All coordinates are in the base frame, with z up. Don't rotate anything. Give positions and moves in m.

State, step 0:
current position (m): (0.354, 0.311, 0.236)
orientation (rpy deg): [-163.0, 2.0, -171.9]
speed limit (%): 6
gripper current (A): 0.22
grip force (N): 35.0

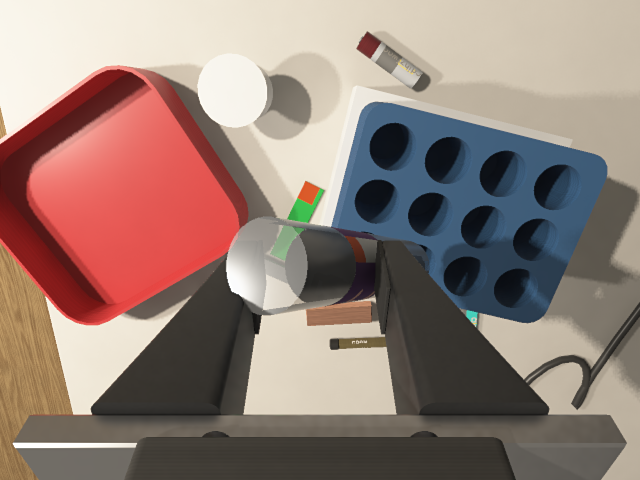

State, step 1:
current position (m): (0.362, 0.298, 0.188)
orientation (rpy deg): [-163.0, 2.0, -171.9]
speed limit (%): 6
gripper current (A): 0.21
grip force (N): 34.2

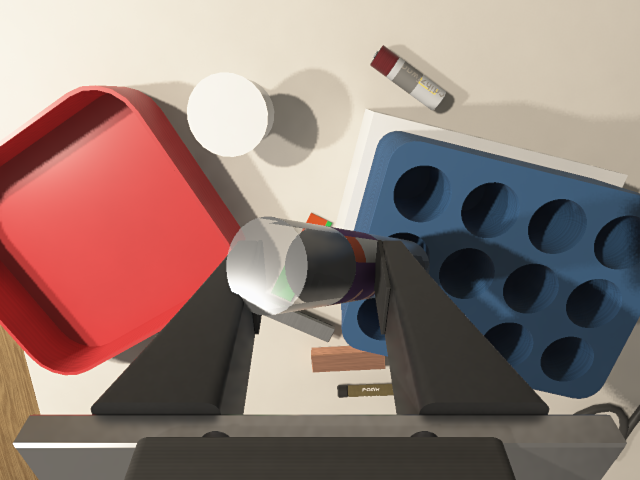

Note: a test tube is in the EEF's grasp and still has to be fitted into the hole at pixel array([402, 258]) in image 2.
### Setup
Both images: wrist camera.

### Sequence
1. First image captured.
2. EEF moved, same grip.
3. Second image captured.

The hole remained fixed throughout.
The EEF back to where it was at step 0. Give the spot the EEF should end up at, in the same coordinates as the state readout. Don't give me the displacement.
(0.354, 0.311, 0.236)
